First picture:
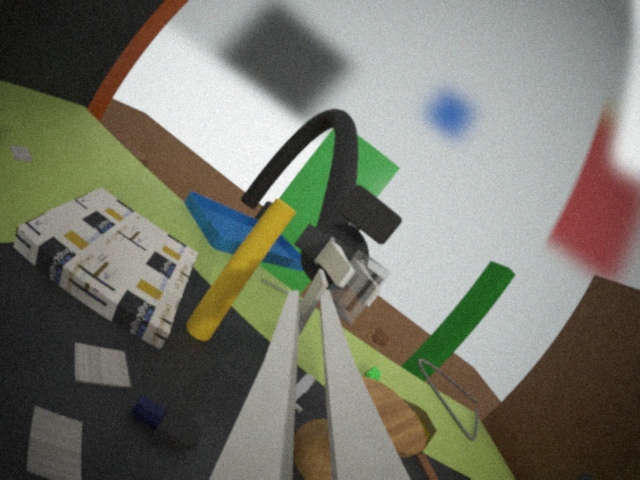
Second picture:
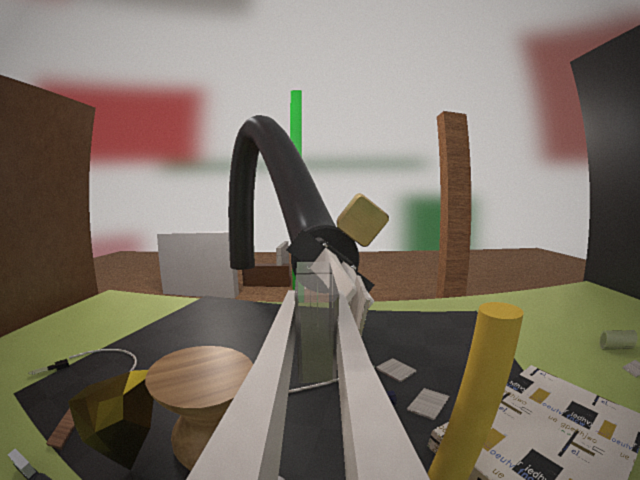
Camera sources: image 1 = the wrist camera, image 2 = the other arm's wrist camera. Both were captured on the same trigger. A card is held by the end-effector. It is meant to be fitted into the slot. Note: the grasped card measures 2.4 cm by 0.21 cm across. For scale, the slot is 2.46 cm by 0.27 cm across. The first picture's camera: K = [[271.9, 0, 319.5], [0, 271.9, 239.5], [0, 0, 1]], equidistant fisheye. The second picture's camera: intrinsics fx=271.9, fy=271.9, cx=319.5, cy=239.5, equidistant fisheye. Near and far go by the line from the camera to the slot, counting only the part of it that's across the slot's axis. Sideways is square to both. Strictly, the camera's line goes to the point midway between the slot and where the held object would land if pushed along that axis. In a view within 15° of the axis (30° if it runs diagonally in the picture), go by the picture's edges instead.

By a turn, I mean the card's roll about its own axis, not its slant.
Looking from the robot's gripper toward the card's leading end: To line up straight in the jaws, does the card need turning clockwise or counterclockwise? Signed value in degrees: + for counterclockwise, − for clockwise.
30

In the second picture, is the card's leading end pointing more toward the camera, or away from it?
Toward
